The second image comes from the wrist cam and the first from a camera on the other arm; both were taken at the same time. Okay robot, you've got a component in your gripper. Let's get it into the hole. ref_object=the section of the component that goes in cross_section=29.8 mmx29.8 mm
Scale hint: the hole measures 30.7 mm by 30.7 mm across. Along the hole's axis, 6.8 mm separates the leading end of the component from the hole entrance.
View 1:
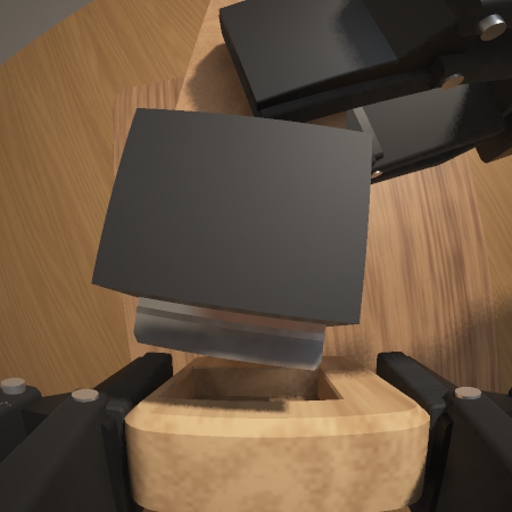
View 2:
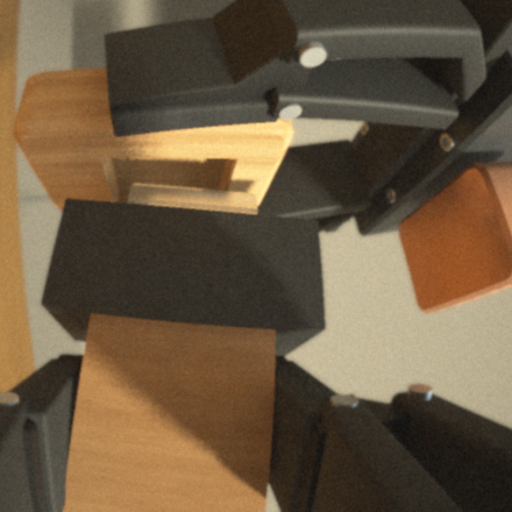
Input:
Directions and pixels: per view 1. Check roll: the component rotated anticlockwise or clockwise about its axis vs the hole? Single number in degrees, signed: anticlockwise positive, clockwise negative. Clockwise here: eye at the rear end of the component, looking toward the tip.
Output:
0
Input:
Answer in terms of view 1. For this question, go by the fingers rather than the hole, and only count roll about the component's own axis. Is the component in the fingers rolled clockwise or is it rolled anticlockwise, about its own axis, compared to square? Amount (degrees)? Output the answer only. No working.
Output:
0°
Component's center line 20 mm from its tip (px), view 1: (246, 251)
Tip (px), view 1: (231, 353)
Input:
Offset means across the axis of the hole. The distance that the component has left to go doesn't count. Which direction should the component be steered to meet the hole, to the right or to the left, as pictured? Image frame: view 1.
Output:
It should be steered to the right.
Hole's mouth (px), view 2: (168, 188)
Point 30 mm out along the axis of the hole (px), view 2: (167, 301)
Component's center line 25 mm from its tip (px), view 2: (183, 308)
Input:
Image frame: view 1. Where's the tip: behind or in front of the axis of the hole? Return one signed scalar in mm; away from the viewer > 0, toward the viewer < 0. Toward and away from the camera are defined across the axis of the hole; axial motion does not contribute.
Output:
-5.6
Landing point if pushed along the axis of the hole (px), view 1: (232, 387)
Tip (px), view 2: (190, 218)
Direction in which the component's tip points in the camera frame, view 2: [0.11, -0.88, 0.46]
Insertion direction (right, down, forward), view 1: [0.00, 0.99, -0.14]
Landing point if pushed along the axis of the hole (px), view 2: (190, 195)
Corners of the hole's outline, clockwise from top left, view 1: (161, 396), (194, 366), (318, 367), (341, 398)
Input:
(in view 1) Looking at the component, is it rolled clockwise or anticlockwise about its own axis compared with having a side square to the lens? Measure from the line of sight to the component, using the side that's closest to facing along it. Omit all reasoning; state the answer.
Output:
Clockwise
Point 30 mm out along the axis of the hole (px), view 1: (253, 237)
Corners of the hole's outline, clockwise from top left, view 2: (102, 158), (235, 159), (219, 212), (117, 211)
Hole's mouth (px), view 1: (253, 381)
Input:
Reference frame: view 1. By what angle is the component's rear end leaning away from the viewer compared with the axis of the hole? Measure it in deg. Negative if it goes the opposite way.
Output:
4
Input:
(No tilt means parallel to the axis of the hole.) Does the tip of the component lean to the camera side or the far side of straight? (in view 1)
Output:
It leans to the camera side, by 4°.
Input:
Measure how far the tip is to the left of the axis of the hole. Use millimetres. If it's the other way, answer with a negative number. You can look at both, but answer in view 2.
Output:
-5.7
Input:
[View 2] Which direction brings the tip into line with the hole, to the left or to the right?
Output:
Left
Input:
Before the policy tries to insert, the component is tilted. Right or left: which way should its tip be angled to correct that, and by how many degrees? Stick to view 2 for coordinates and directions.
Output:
Left, 5 degrees
